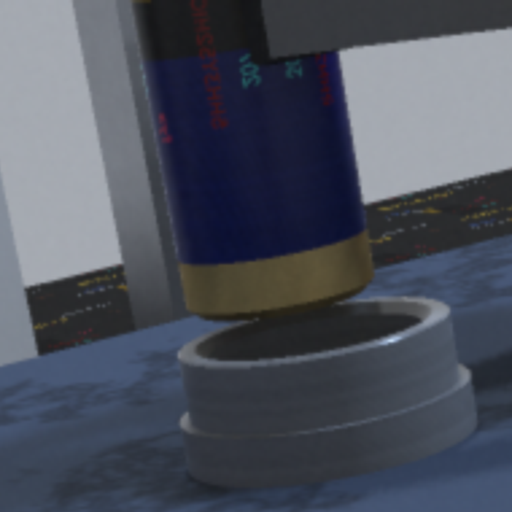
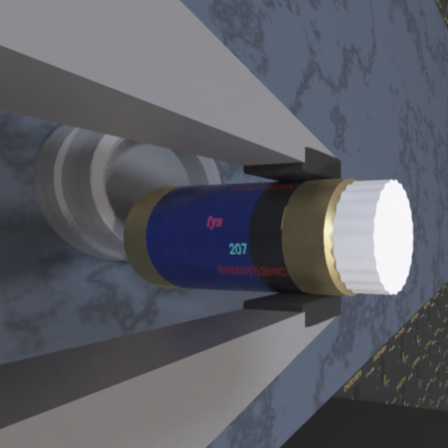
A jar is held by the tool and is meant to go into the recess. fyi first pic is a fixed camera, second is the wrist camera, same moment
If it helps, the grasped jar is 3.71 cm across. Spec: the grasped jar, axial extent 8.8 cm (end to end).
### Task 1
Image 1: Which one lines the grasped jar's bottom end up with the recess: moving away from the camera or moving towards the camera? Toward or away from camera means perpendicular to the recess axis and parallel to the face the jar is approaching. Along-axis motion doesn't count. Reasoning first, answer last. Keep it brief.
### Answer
Image 1: leading end at (282, 300), recess at (313, 329)
Image 2: leading end at (171, 237), recess at (168, 187)
Let g be the gap along the axis, d the offset away from image 1's camera, and s the offset to the right in image 1
s ≈ -4.9 mm
In image 1 it looks 6.6 mm out along the axis: 0.98 g + 0.19 d = 6.6
In image 2 it looks 18.2 mm across the axis (down is positive): 0.87 d - 0.49 s = 18.2
Solving: g = 3.2 mm, d = 18.2 mm
Answer: towards
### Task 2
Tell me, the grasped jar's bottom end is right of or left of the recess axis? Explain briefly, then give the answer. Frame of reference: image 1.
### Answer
Leading end at (282, 300), recess at (313, 329)
Gap along the axis ≈ 3.3 mm
Pushed straight in, it lands at (285, 317)
Its miss has a component of 25.4 px left
Scale that way ≈ 5.23 px/mm
Offset = 25.4 / 5.23 = 4.9 mm
Answer: left
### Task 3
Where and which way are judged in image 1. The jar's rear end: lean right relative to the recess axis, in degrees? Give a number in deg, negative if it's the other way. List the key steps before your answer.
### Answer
Leading end at (282, 300)
50 mm back along its center line: (237, 40)
If it were straight, that would be at (237, 40)
The difference has a component of 0.0 px left
At about 5.32 px/mm, that's 0.0 / 5.32 = 0.0 mm
Its rear end leans asin(0.0 / 50) = 0° that way
Answer: 0
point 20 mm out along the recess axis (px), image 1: (295, 224)
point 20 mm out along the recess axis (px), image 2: (212, 185)
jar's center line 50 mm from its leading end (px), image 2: (289, 237)
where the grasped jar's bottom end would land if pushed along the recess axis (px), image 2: (164, 237)
